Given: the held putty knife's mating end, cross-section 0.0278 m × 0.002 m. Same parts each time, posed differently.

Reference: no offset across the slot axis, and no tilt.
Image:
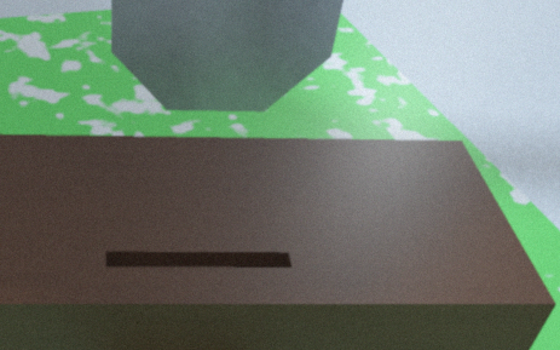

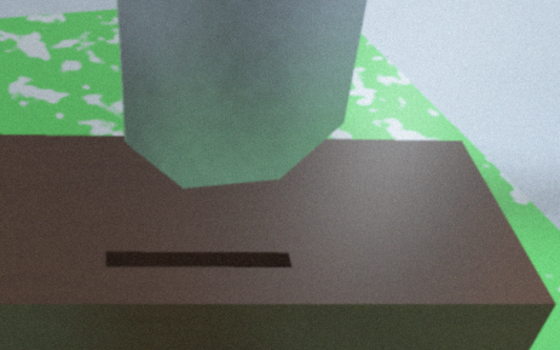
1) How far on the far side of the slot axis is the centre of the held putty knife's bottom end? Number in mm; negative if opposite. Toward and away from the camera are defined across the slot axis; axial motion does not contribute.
-6.9
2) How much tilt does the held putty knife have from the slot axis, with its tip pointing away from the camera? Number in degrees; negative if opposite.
2
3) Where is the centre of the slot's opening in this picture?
[198, 259]

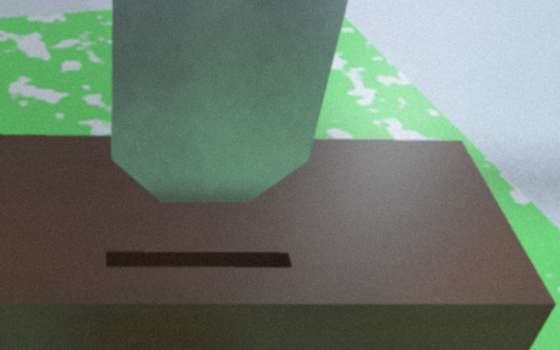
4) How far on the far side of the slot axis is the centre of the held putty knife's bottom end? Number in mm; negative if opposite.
0.7
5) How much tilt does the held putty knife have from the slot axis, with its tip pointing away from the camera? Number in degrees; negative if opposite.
5
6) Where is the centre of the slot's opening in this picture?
[198, 259]

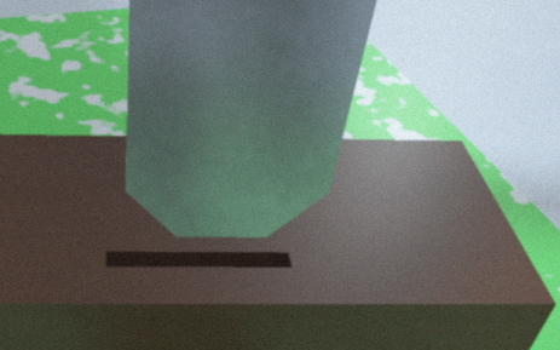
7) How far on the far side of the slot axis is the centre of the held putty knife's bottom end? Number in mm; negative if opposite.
-5.9
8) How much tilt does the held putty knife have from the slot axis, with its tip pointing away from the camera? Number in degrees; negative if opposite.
0
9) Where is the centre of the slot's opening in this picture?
[198, 259]

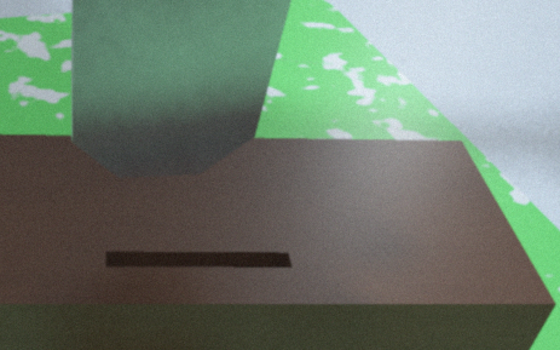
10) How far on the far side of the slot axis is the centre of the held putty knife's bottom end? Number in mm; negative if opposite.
9.4
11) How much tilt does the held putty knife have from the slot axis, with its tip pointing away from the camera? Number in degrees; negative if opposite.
11
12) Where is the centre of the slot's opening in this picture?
[198, 259]

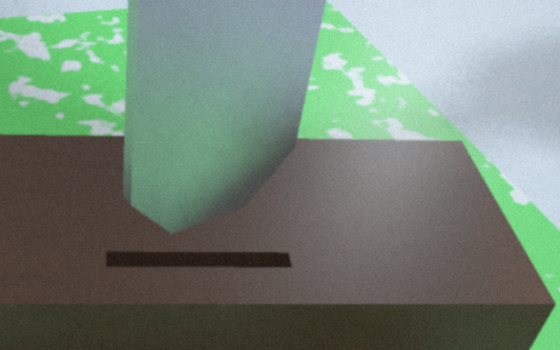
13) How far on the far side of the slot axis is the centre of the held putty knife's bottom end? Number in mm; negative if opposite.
-3.2
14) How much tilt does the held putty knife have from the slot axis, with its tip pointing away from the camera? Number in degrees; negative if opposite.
1
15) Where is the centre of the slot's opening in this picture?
[198, 259]

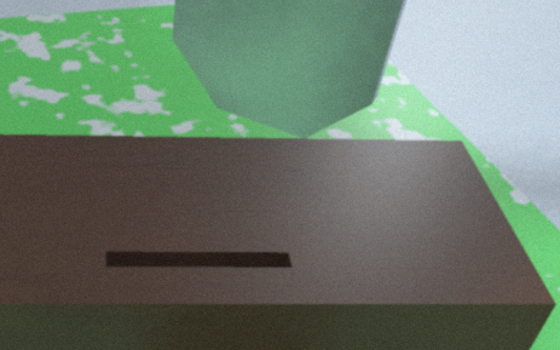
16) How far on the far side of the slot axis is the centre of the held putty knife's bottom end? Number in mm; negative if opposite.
1.3
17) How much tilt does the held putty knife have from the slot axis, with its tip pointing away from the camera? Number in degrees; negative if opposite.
4
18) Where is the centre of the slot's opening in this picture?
[198, 259]

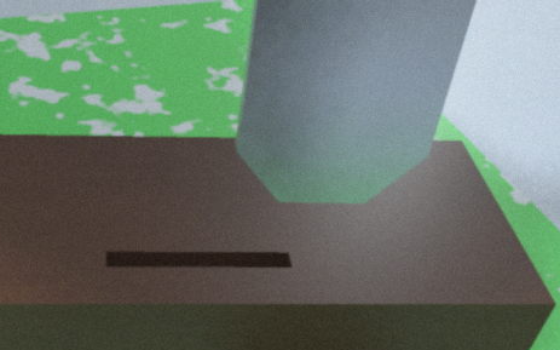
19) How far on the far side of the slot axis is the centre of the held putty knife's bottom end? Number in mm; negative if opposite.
4.1
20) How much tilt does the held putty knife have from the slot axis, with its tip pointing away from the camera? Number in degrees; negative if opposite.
-6
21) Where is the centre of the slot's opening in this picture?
[198, 259]
